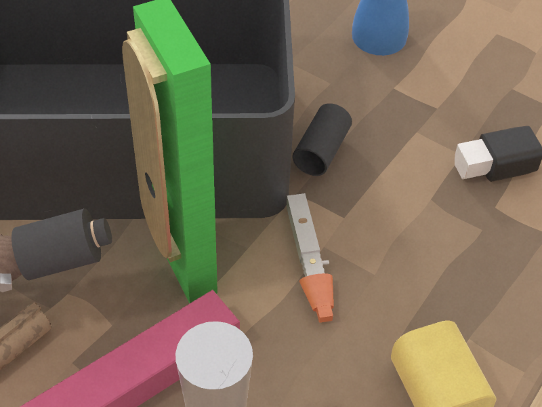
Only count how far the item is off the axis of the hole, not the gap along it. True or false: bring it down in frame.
False

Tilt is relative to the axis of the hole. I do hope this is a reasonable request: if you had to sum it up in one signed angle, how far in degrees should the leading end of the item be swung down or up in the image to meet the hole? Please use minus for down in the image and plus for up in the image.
+3.8°

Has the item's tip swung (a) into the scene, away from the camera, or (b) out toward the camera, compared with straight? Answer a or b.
b

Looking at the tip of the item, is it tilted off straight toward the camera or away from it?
Toward

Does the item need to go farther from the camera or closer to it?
Closer to the camera, by 8 mm.
